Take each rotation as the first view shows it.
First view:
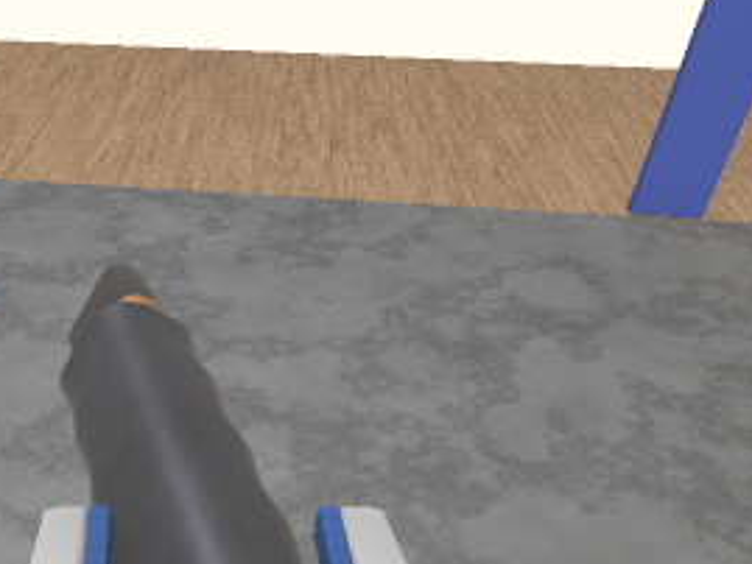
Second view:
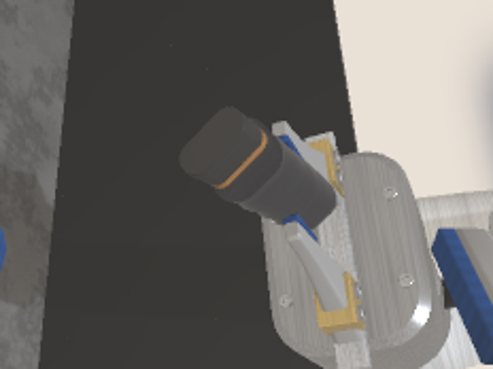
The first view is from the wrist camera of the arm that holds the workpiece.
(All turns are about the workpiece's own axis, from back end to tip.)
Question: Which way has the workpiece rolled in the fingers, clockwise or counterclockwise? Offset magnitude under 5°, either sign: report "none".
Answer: Clockwise
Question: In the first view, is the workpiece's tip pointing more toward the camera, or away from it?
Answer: Away
